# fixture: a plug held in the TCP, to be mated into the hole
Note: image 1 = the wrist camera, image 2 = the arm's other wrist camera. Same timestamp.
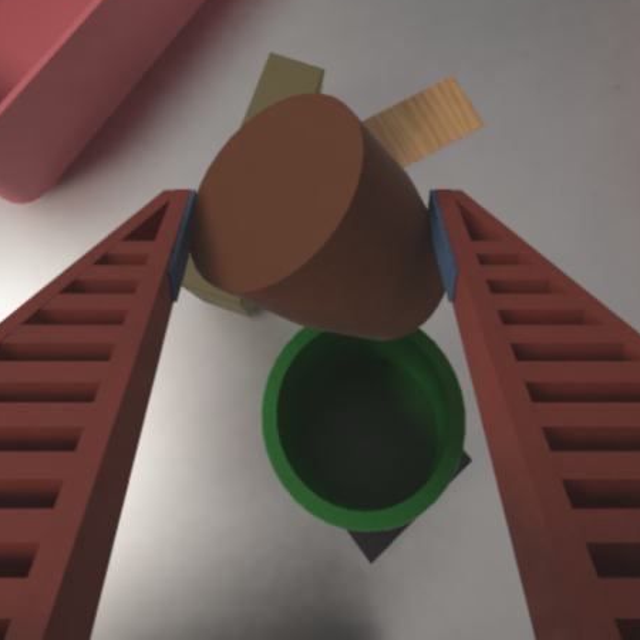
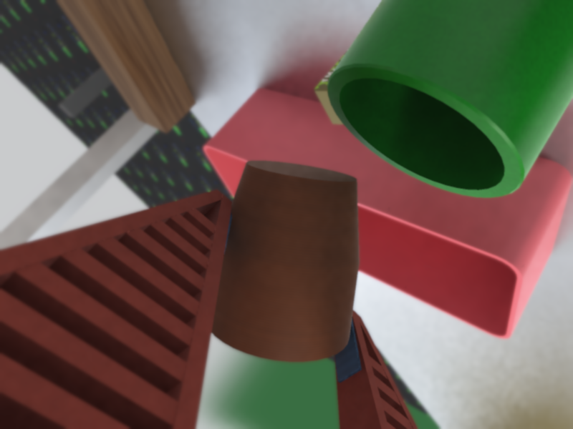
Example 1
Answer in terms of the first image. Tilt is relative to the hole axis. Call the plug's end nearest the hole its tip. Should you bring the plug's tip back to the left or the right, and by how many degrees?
The left, 30°
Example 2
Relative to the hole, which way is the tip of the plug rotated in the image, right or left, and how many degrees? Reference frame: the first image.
Right, 30 degrees
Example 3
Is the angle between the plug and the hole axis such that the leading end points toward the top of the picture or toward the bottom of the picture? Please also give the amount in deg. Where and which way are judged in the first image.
8° down
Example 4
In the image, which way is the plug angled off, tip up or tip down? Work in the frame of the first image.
Tip down
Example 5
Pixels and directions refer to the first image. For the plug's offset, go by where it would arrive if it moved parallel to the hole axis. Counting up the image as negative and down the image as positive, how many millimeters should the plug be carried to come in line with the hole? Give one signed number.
+22.8 mm
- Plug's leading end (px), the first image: [390, 275]
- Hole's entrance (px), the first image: [361, 410]
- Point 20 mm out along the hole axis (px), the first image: [356, 396]
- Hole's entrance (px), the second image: [415, 138]
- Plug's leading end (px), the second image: [301, 170]
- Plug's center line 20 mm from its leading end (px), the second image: [288, 253]
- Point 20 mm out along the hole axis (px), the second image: [359, 225]
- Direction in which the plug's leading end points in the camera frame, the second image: [0.15, -0.97, -0.21]
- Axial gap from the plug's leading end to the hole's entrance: 13.2 mm
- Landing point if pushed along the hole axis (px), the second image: [332, 123]
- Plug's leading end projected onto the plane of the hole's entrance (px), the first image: [391, 294]
